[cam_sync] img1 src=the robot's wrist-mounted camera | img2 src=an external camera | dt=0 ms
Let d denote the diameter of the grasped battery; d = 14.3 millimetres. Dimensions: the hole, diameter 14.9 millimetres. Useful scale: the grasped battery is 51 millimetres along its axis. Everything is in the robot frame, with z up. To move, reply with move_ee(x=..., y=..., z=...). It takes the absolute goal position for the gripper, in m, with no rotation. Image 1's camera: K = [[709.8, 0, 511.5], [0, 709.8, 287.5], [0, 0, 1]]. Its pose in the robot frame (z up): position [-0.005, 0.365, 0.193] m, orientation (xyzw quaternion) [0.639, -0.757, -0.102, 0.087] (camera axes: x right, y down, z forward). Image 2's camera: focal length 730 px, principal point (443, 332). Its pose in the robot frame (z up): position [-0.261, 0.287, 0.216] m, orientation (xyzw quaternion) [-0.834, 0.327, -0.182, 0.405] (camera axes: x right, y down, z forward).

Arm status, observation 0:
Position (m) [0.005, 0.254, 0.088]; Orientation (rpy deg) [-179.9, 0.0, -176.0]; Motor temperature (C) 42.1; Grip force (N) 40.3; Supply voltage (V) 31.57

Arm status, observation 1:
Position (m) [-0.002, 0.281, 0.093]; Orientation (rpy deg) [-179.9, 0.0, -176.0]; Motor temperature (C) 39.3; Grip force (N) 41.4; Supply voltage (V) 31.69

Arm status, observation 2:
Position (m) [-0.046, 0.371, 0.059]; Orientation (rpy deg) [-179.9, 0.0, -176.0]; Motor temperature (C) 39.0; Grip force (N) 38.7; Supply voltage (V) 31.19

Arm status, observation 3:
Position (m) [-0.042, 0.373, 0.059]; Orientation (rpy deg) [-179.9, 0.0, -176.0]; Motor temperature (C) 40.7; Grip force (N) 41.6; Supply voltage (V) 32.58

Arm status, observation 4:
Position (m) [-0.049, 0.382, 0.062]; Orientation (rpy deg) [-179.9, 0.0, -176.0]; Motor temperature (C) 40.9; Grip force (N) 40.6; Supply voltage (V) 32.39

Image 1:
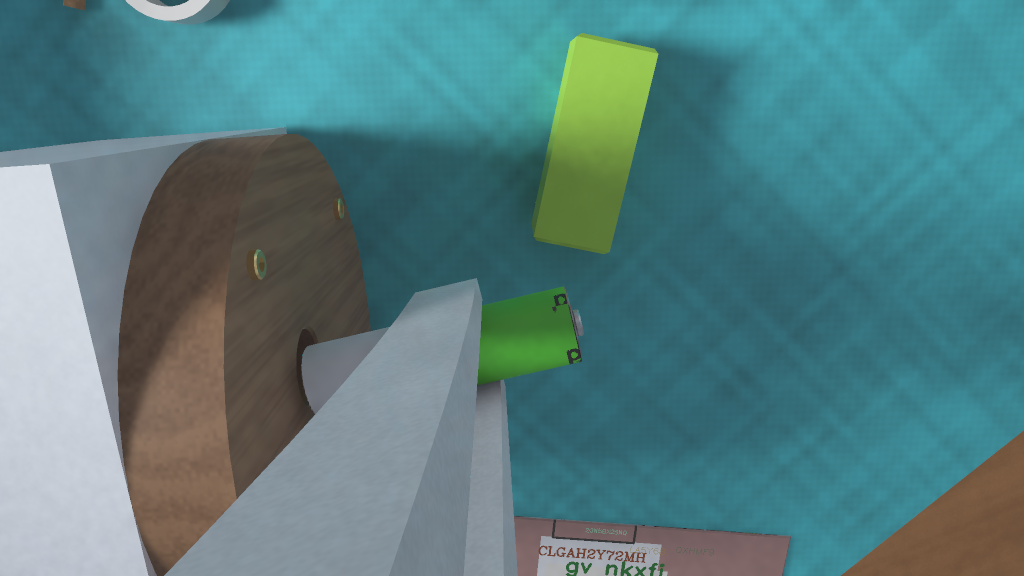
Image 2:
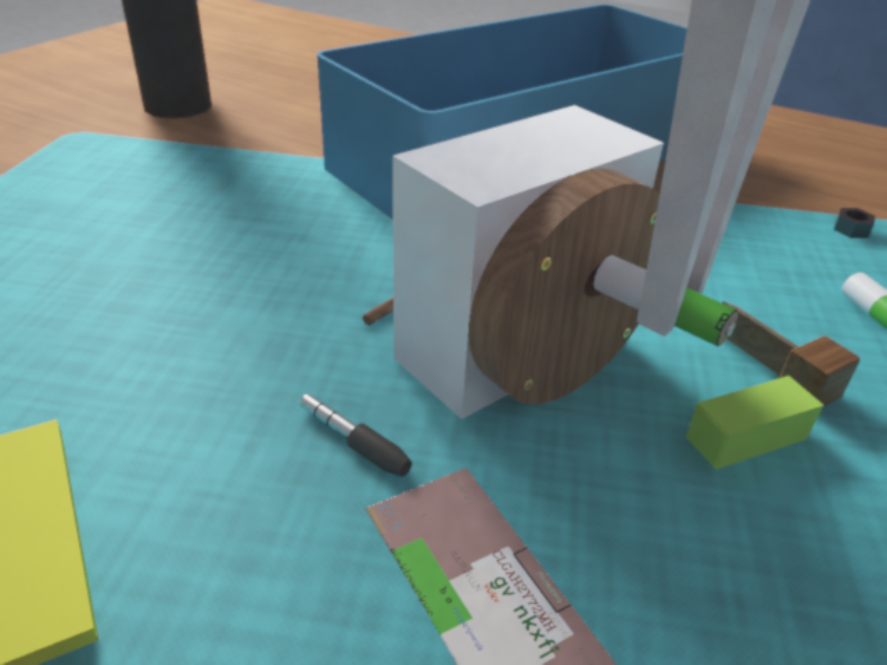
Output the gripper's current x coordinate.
-0.049
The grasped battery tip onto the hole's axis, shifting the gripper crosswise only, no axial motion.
move_ee(x=-0.048, y=0.382, z=0.056)
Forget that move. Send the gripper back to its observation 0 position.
move_ee(x=0.005, y=0.254, z=0.088)
